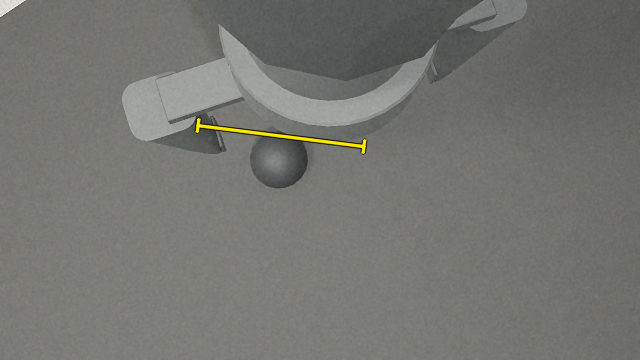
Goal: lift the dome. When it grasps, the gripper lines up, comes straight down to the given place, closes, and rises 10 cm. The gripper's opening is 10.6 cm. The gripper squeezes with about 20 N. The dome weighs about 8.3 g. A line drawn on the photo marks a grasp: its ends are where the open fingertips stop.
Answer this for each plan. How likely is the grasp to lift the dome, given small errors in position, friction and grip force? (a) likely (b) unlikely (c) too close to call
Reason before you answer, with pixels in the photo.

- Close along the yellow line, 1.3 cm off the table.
Open fingertips: [198, 125] and [363, 146]
Way in: clear.
The fingers overlap it by 0.5 cm from their tips.
They meet a corner or a slope.
That's too steep for friction to hold.
Answer: b
